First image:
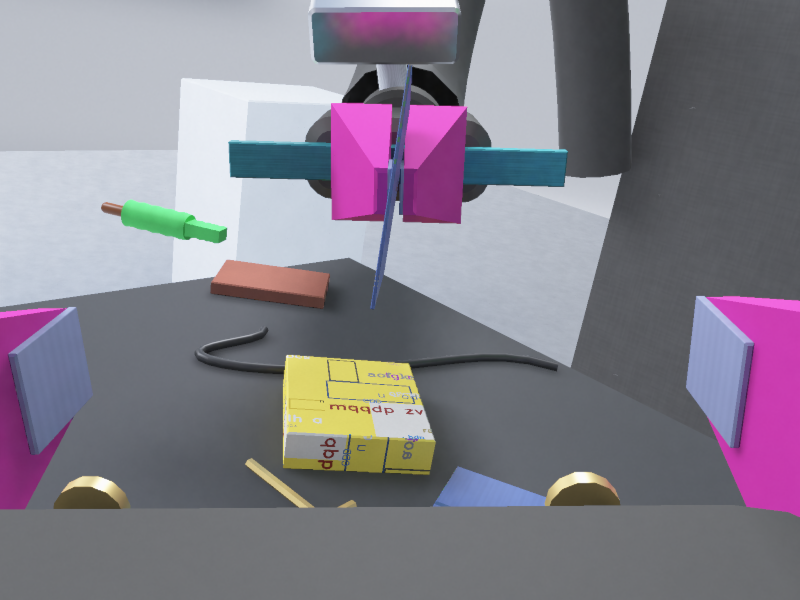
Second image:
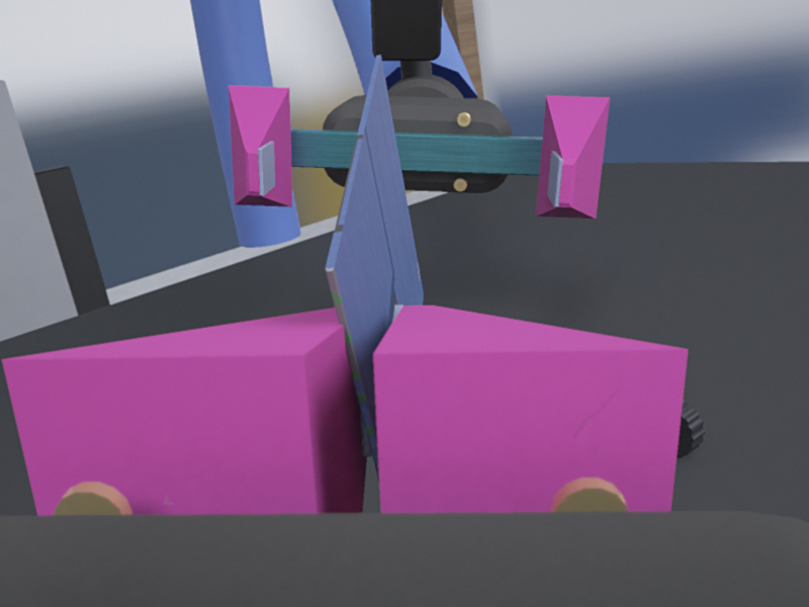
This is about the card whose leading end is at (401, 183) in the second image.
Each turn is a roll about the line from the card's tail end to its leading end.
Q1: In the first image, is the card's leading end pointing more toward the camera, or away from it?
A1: Toward

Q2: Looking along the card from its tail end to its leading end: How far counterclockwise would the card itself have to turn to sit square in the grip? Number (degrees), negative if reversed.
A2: -7

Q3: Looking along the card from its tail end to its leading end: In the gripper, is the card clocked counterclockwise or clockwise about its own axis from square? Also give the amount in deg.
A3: 7 degrees counterclockwise
